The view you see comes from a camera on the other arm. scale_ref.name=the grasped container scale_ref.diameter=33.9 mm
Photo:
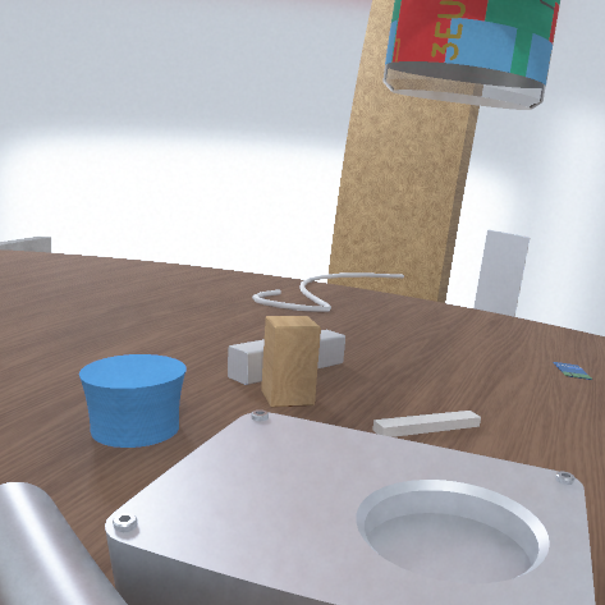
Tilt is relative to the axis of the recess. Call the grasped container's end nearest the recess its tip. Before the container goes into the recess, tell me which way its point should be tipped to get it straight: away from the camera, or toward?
Toward

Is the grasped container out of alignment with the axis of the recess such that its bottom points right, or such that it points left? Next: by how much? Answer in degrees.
Right, 1 deg

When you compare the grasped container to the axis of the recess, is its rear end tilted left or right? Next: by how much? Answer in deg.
Left, 1 deg
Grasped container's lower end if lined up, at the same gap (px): x=531, y=97
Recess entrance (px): x=453, y=524
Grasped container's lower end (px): x=461, y=99
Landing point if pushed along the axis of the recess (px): x=401, y=486

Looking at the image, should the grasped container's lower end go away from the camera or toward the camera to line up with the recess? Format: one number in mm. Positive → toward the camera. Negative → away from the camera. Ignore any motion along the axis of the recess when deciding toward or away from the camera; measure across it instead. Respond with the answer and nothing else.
14.9

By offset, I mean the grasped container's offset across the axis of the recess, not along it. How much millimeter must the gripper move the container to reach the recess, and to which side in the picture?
13.6 mm to the right

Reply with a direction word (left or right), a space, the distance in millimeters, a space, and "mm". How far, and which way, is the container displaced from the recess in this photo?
left 13.6 mm
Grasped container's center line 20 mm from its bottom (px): x=475, y=12
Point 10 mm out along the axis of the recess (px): x=460, y=485
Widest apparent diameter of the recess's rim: 177 px
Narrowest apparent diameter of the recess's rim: 90 px
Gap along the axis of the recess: 91.5 mm
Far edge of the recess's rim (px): x=456, y=485
